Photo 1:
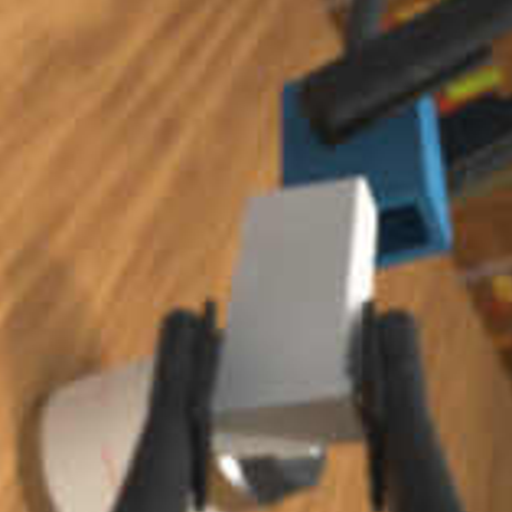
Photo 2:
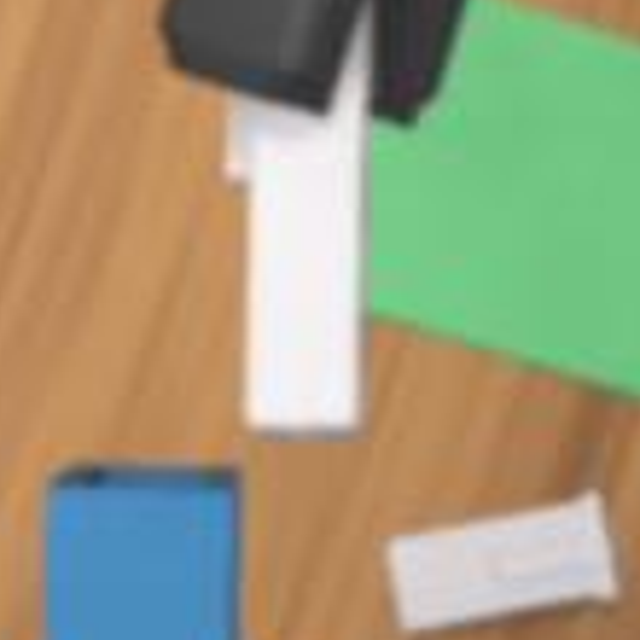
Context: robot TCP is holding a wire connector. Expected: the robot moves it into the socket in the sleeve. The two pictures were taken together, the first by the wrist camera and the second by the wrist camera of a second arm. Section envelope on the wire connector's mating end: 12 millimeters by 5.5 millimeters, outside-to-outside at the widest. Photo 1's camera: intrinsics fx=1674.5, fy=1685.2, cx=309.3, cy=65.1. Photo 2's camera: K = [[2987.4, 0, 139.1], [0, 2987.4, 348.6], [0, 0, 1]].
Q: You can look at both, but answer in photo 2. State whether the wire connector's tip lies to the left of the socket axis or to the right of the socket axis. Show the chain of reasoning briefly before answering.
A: Leading end at [304, 431], socket at [147, 476]
Gap along the axis ≈ 2.2 mm
Pushed straight in, it lands at [303, 475]
Its miss has a component of 155.9 px right
Scale that way ≈ 19.85 px/mm
Offset = 155.9 / 19.85 = 7.9 mm
Answer: Right
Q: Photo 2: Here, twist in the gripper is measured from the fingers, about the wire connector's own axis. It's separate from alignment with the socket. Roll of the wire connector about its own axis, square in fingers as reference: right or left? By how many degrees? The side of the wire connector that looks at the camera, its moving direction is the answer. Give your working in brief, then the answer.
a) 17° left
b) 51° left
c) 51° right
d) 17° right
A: Across its leading end, its midline runs from [250, 430] to [358, 433]
Square in the fingers, that would run from [253, 431] to [356, 432]
So it's rolled about 17° right
Answer: d
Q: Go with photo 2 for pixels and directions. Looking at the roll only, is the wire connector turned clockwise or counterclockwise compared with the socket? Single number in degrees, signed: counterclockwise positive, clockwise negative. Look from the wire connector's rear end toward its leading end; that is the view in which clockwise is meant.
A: -2
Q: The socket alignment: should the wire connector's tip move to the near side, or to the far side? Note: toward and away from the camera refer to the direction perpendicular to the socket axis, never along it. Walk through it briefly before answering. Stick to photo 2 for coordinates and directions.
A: Photo 2: leading end at [304, 431], socket at [147, 476]
Photo 1: leading end at [311, 204], socket at [366, 238]
Let g be the gap along the axis, d the offset away from photo 2's camera, and s the offset to the right in photo 2
s ≈ 7.9 mm
In photo 2 it looks 2.4 mm out along the axis: 1.0 g + 0.08 d = 2.4
In photo 1 it looks -5.2 mm across the axis (right is positive): -0.96 d - 0.28 s = -5.2
Solving: g = 2.2 mm, d = 3.1 mm
Answer: Near side
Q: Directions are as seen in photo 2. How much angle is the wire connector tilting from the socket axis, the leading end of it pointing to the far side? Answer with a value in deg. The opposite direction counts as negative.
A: -6
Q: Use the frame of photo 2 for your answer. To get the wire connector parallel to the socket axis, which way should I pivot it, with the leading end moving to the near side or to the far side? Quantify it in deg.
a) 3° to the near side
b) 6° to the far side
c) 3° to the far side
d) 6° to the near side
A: b
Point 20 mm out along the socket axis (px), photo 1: [373, 383]
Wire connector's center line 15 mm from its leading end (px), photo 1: [297, 315]
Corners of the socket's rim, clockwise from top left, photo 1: [298, 231], [416, 201], [432, 244], [317, 273]
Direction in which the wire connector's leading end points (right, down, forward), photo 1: [0.09, -0.61, 0.79]
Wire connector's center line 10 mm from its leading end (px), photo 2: [309, 235]
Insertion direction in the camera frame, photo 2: [-0.02, 1.00, 0.04]
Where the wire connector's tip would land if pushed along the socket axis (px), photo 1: [311, 190]
